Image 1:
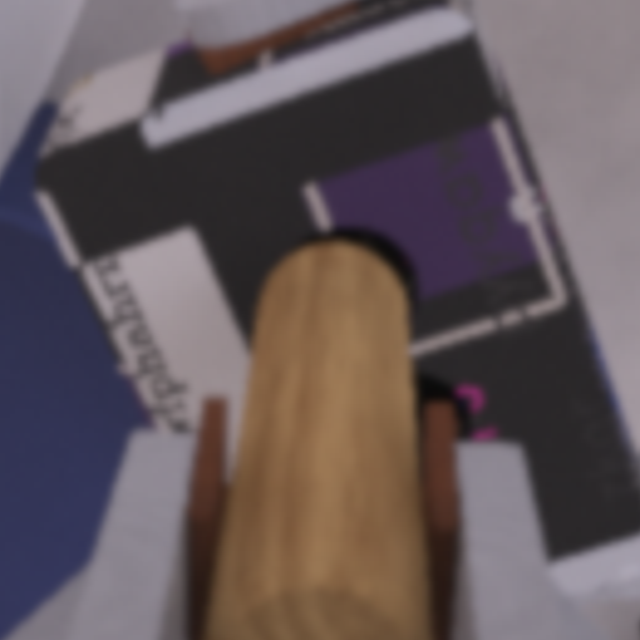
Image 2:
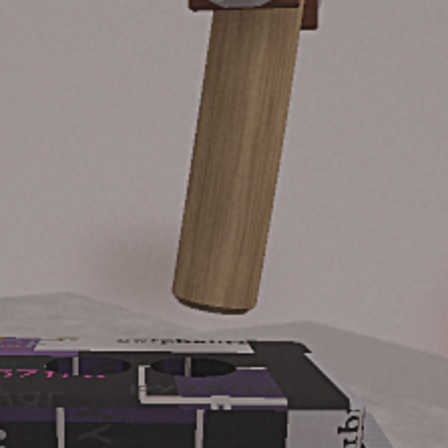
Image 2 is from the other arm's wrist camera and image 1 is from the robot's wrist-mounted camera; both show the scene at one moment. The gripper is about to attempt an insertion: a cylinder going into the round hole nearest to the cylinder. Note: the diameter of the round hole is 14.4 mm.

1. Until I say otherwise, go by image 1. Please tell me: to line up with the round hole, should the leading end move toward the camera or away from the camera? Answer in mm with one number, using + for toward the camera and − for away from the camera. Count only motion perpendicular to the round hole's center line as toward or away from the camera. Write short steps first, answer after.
Image 1: leading end at (333, 309), round hole at (348, 291)
Image 2: leading end at (212, 306), round hole at (193, 366)
Let g be the gap along the axis, d the offset away from image 1's camera, and s the offset to the right in image 1
s ≈ -1.5 mm
In image 1 it looks 1.8 mm out along the axis: 0.41 g + 0.91 d + 0.01 s = 1.8
In image 2 it looks 9.9 mm out along the axis: 0.98 g + 0.07 d - 0.21 s = 9.9
Solving: g = 10.0 mm, d = -2.5 mm
Answer: -2.5

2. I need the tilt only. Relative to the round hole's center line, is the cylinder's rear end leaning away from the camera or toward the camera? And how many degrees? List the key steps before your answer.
Leading end at (333, 309)
50 mm back along its center line: (324, 516)
If it were straight, that would be at (321, 600)
The difference has a component of 80.5 px toward the camera
At about 11.73 px/mm, that's 80.5 / 11.73 = 6.9 mm
Its rear end leans asin(6.9 / 50) = 8° that way, so its leading end points away from the camera
Answer: toward, 8 deg

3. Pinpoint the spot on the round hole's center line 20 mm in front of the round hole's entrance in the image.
(346, 381)

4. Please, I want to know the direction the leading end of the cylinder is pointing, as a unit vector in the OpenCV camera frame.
[0.01, -0.36, 0.93]

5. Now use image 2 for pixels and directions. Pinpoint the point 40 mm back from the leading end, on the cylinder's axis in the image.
(250, 61)

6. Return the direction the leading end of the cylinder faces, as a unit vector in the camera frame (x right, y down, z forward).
[-0.14, 0.94, 0.30]

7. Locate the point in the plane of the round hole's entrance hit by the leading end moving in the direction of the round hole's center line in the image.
(210, 366)

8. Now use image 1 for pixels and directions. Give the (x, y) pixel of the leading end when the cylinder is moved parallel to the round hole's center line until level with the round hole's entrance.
(334, 267)

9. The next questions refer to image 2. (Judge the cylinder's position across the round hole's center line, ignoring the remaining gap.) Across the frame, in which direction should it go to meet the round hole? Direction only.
left

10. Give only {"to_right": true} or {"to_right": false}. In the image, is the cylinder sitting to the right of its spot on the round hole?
{"to_right": true}
